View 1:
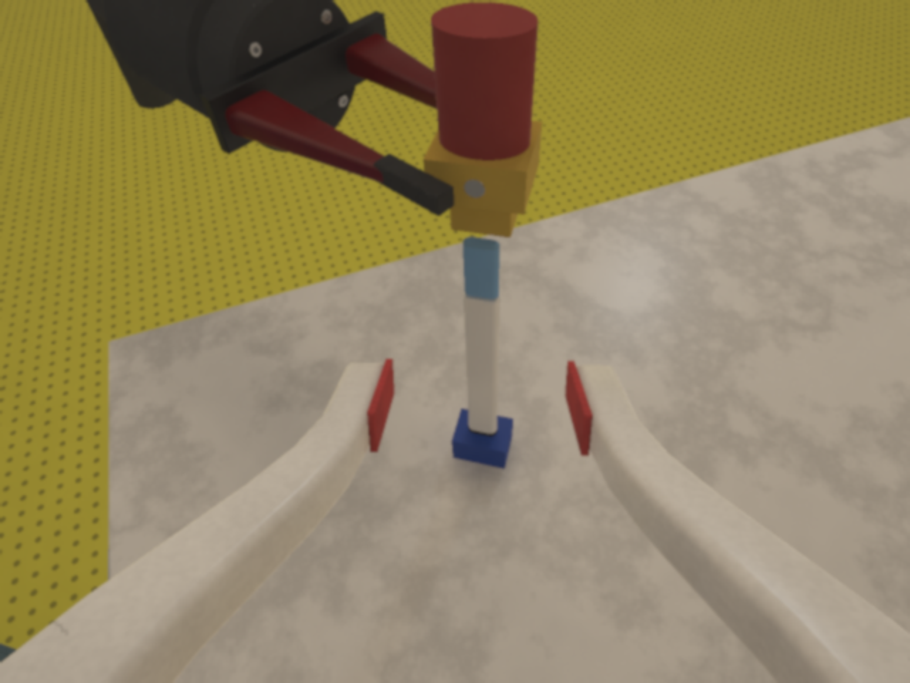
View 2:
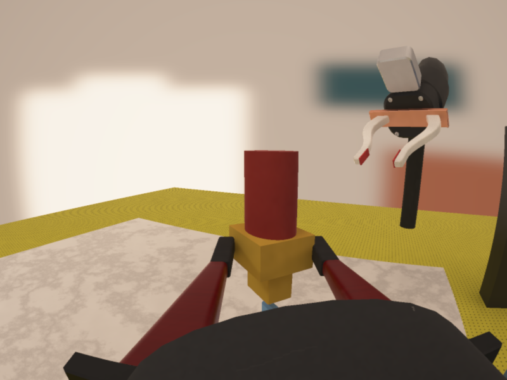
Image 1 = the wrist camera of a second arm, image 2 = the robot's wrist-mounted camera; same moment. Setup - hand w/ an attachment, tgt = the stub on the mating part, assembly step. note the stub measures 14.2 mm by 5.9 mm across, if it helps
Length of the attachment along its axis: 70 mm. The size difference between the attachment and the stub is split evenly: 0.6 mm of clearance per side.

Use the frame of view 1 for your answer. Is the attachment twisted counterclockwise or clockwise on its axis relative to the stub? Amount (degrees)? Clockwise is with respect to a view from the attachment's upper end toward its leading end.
0.0°
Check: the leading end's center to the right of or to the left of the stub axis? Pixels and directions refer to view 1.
Right
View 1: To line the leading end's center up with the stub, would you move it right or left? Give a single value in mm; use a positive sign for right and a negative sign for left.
-1
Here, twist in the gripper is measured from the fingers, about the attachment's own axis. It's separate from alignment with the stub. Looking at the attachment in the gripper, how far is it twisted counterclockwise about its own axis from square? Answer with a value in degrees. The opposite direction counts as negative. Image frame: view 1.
27.4
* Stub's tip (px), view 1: (481, 240)
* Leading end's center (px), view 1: (484, 222)
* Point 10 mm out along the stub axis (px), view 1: (480, 219)
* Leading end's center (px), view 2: (268, 291)
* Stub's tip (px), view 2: (271, 304)
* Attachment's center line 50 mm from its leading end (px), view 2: (270, 195)
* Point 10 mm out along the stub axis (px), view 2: (271, 288)
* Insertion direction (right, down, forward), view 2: [0.00, 0.99, 0.16]
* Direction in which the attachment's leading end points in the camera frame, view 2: [0.00, 0.99, 0.16]
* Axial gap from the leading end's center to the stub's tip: 8 mm
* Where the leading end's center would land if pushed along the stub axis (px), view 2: (268, 304)
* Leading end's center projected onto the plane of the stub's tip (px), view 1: (484, 238)
